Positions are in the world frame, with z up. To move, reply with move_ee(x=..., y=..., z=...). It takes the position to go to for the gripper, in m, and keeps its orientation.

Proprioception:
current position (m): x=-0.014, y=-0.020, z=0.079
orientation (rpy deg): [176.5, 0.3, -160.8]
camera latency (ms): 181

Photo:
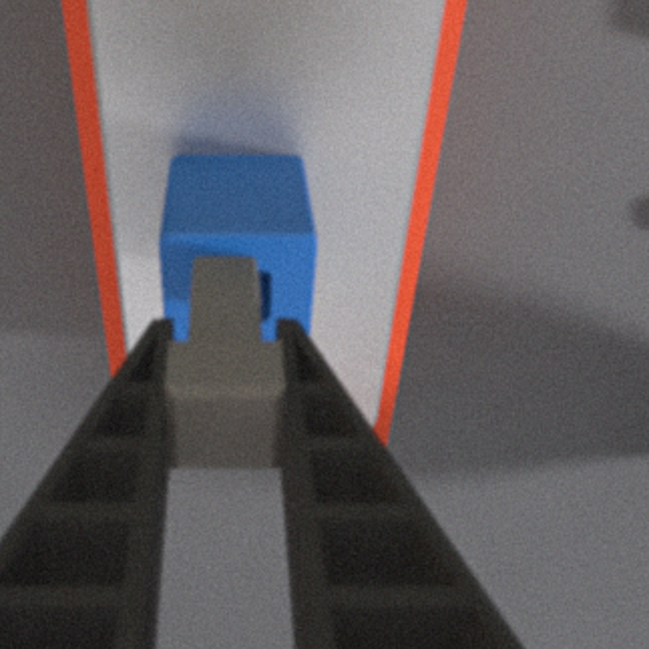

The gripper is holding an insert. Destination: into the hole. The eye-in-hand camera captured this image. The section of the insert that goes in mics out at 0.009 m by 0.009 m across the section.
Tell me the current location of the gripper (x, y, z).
x=-0.014, y=-0.020, z=0.079
